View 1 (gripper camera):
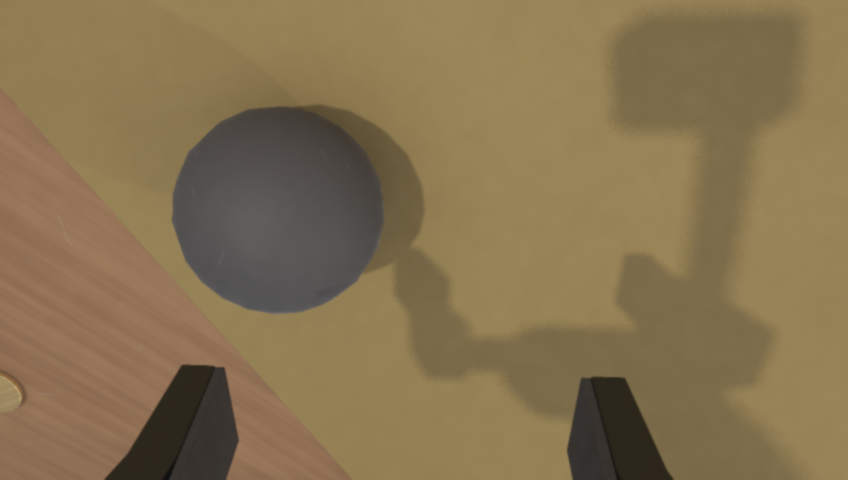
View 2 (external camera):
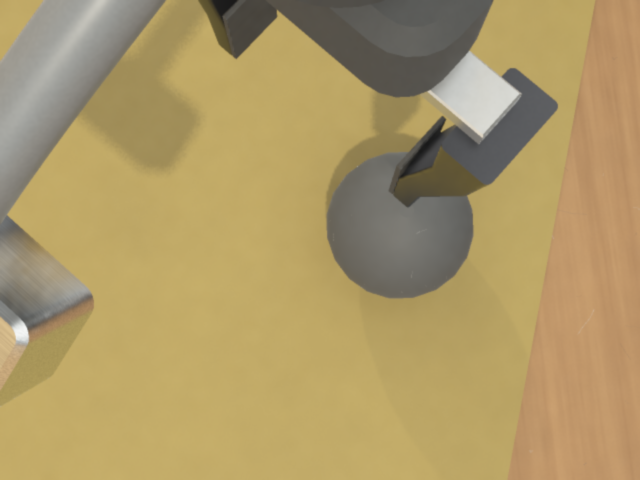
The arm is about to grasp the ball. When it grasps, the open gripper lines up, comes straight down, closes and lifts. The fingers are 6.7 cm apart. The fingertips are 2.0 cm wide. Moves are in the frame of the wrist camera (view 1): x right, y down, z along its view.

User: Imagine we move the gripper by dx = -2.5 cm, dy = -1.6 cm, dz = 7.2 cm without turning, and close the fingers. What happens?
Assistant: A finger hits the ball on the way in.

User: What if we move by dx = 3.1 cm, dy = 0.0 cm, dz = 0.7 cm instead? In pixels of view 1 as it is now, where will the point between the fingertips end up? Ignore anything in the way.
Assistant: [552, 400]

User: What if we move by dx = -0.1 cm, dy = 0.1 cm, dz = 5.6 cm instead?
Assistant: [406, 361]

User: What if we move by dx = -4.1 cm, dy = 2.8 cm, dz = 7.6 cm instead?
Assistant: [278, 438]

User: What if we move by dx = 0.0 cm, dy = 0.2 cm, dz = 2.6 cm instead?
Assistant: [406, 390]

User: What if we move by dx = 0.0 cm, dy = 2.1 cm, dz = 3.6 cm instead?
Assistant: [407, 455]

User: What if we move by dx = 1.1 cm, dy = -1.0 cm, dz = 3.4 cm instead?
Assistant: [449, 334]

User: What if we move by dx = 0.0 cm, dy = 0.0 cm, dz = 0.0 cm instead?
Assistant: [401, 409]

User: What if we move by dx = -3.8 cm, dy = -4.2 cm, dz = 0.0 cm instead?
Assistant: [209, 194]
